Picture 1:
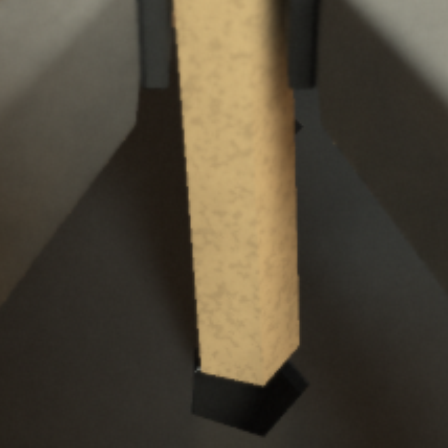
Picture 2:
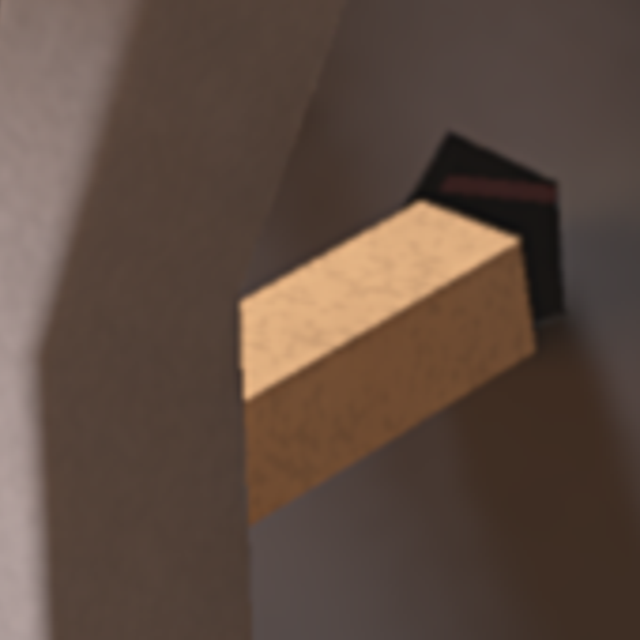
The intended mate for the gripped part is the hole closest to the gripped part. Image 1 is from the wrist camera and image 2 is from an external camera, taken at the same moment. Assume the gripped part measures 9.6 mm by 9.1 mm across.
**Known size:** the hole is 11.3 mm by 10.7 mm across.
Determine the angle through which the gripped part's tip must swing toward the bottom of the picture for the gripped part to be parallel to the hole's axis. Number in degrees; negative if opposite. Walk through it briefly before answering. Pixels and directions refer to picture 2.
Tip at (466, 288)
10 mm back along its center line: (357, 352)
If it were straight, that would be at (348, 332)
The difference has a component of 21.7 px toward the bottom of the picture
At about 19.96 px/mm, that's 21.7 / 19.96 = 1.1 mm
Its rear end leans asin(1.1 / 10) = 6° that way, so its tip points toward the top of the picture
=> 6

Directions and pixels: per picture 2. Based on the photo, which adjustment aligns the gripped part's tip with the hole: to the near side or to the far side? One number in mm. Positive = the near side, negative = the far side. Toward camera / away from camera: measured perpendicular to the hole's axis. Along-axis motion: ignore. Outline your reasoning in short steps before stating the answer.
Picture 2: tip at (466, 288), hole at (483, 241)
Picture 1: tip at (245, 352), hole at (244, 381)
Let g be the gap along the axis, d the offset away from picture 2's camera, and s the offset downward in picture 2
s ≈ 2.0 mm
In picture 2 it looks 1.6 mm out along the axis: 0.62 g + 0.78 d - 0.01 s = 1.6
In picture 1 it looks 0.1 mm across the axis (right is positive): 0.94 d - 0.35 s = 0.1
Solving: g = 1.5 mm, d = 0.9 mm
=> 0.9
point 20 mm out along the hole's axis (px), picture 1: (246, 228)
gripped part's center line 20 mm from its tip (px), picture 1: (237, 181)
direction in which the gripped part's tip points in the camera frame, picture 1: [0.04, 0.89, 0.45]
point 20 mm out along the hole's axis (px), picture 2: (240, 330)
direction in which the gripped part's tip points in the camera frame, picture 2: [0.64, -0.34, 0.69]
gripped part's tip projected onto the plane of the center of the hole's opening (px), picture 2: (484, 281)
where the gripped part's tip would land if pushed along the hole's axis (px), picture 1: (245, 363)
